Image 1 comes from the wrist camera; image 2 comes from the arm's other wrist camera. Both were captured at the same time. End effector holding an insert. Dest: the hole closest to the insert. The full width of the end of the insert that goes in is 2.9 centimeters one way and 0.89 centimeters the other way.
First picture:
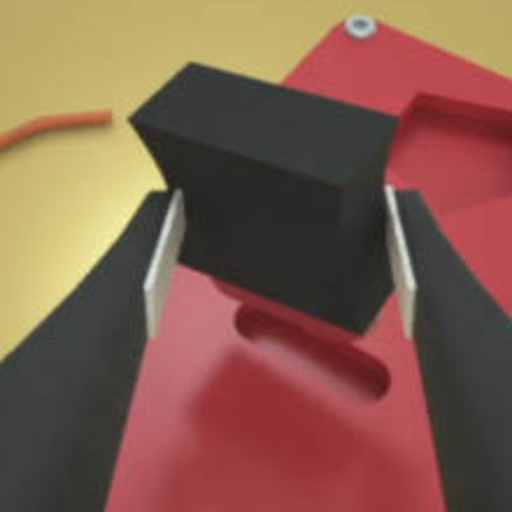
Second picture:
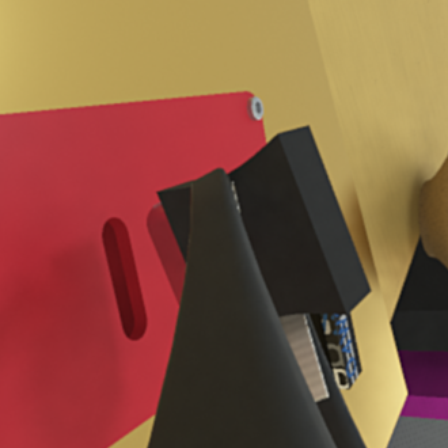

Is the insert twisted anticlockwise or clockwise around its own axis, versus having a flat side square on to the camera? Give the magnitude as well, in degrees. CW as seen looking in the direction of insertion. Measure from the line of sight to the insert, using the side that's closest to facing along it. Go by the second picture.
Anticlockwise, 4°

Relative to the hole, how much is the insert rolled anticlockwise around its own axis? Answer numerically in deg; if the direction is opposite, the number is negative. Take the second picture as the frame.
+1

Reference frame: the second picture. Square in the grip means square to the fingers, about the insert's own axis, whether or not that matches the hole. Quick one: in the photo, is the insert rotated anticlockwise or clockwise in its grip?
It's rotated clockwise in its grip.

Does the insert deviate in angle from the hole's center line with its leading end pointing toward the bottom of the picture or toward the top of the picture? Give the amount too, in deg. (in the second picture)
Down, 12°

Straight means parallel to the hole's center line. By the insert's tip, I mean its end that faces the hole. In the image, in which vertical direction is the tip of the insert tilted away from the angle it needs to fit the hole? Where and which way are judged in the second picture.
Down

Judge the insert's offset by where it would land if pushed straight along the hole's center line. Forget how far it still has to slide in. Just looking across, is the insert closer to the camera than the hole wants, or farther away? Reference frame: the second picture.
closer

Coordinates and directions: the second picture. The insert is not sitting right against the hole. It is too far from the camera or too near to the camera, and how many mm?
Too near to the camera, by 3.5 mm.

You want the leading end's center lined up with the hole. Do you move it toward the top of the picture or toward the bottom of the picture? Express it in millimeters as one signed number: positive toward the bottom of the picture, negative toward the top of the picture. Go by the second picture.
+1.1
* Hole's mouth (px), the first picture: [310, 348]
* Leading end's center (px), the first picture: [294, 298]
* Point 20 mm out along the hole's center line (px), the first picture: [316, 281]
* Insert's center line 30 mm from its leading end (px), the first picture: [264, 144]
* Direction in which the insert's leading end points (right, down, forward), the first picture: [0.12, 0.72, 0.68]
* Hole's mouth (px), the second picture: [125, 280]
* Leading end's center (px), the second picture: [177, 271]
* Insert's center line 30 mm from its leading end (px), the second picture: [305, 224]
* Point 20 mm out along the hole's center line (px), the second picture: [196, 275]
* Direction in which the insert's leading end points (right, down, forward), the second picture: [-0.73, 0.23, 0.64]
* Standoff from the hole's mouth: 17.9 mm
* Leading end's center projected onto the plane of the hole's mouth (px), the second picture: [114, 275]
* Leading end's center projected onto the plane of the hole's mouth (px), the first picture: [291, 356]
